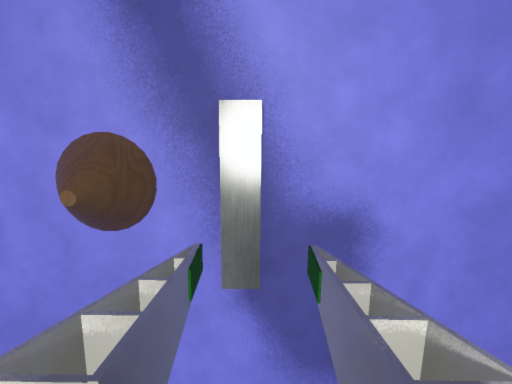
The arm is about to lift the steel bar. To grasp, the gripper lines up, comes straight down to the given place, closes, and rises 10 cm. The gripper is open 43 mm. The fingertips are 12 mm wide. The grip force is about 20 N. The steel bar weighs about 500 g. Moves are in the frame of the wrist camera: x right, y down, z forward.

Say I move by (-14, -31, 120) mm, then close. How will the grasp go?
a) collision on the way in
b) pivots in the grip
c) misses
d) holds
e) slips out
d
